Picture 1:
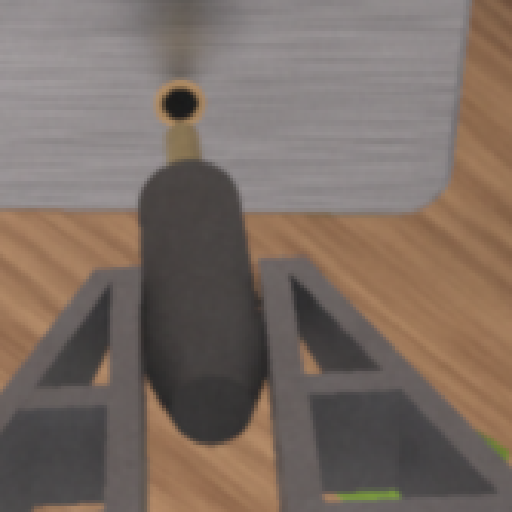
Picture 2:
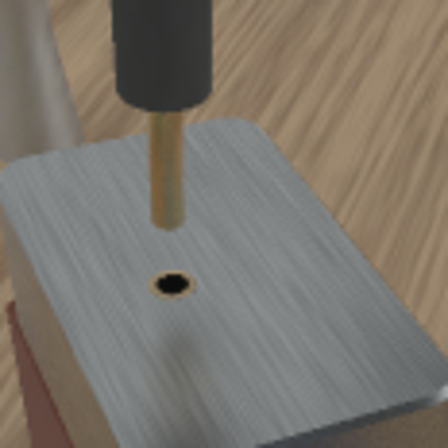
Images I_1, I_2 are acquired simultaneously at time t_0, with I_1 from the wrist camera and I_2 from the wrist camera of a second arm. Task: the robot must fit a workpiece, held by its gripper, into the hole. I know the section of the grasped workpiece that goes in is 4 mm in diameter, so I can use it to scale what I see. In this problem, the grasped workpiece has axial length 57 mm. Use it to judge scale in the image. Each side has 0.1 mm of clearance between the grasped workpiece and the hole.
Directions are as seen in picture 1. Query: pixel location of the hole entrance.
(180, 103)
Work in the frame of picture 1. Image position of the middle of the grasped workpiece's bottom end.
(181, 136)
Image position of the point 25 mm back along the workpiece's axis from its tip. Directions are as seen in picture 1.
(192, 237)
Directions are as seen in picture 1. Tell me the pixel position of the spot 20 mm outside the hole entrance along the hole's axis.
(183, 180)
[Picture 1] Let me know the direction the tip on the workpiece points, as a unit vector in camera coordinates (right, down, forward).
[0.05, -0.47, 0.88]
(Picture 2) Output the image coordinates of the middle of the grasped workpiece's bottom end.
(168, 224)
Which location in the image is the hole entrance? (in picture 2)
(172, 284)
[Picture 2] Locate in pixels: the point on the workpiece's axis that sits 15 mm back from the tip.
(164, 112)
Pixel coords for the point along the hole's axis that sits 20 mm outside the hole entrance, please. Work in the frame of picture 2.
(162, 142)
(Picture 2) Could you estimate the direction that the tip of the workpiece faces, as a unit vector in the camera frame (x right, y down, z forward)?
[-0.07, 0.72, 0.69]
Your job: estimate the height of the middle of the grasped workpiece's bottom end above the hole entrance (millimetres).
9.0
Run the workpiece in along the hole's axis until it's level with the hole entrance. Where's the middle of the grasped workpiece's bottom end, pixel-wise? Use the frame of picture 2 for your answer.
(172, 284)
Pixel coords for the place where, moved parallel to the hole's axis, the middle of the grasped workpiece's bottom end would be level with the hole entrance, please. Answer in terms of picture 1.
(180, 103)
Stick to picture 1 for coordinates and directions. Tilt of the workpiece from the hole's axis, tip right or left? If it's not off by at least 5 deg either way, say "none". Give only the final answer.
none
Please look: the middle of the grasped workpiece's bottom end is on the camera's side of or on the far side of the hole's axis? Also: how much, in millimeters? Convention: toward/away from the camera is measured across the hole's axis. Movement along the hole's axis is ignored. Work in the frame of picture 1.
0.0 mm
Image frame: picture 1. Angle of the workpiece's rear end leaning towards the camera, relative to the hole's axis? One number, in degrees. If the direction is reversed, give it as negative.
1
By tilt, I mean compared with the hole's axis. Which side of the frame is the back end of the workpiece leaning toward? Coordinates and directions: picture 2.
Right
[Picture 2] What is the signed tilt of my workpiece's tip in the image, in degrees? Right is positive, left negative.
-2°
